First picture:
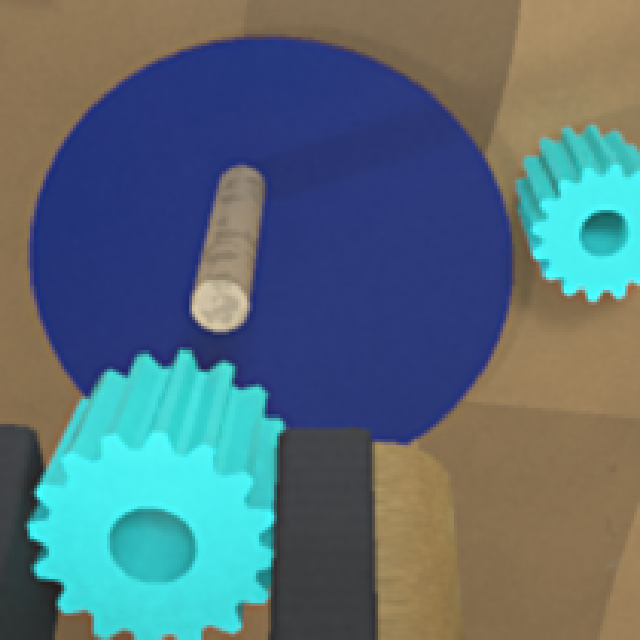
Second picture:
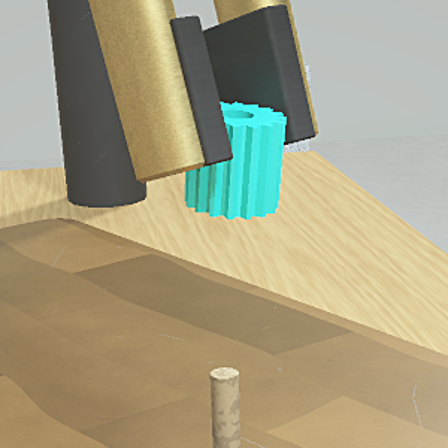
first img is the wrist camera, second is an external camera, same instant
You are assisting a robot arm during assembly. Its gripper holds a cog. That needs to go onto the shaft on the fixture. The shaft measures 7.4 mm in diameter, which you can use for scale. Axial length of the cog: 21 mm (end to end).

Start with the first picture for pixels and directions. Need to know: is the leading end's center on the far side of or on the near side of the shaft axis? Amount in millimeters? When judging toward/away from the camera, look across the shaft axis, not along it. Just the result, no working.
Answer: near side, 3 mm

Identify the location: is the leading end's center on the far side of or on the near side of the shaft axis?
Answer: near side

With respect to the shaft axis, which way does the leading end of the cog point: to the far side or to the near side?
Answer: far side

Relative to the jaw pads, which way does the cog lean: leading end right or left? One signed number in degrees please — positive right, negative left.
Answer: 0
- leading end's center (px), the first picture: (179, 452)
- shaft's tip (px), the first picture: (219, 305)
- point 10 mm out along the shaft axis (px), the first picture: (213, 339)
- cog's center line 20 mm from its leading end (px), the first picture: (153, 543)
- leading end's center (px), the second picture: (231, 204)
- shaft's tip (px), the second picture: (224, 373)
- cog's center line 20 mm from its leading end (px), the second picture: (236, 117)
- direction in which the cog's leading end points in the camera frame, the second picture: [-0.07, 0.84, 0.54]
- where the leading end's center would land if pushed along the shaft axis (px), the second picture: (235, 375)
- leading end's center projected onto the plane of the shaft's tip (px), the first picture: (214, 282)

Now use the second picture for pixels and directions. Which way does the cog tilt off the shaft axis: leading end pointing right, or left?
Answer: left

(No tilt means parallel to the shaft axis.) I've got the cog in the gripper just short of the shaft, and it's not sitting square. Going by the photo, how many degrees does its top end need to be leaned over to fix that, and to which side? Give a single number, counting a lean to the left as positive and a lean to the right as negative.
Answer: 5°
